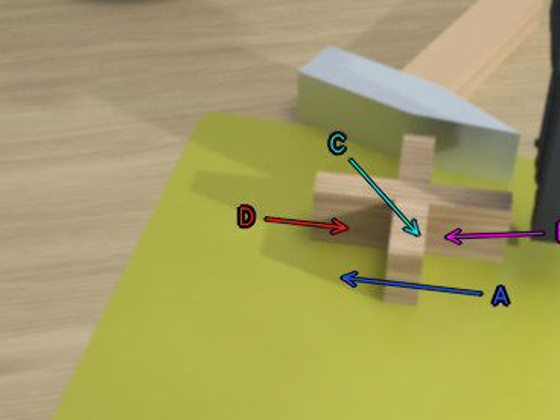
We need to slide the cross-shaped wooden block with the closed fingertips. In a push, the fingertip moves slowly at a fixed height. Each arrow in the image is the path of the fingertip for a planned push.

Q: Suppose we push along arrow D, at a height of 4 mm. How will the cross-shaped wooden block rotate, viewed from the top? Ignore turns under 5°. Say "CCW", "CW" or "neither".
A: neither
